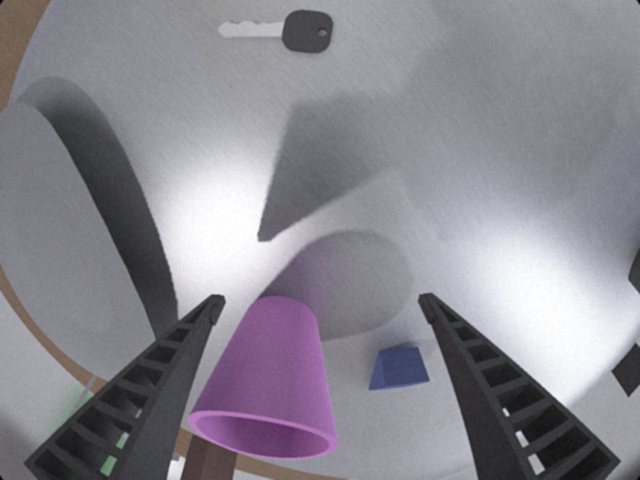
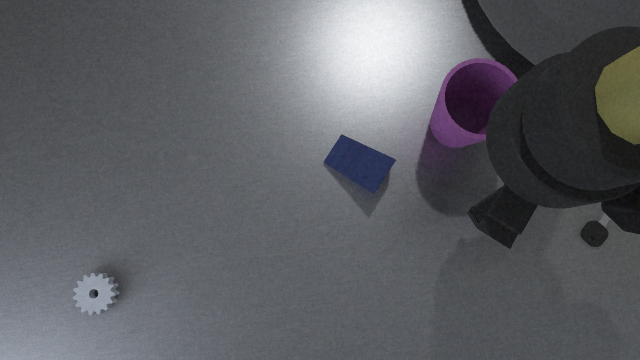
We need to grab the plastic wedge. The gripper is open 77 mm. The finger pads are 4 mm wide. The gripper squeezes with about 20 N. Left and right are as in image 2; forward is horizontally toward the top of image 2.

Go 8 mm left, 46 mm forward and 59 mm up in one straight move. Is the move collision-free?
Yes.
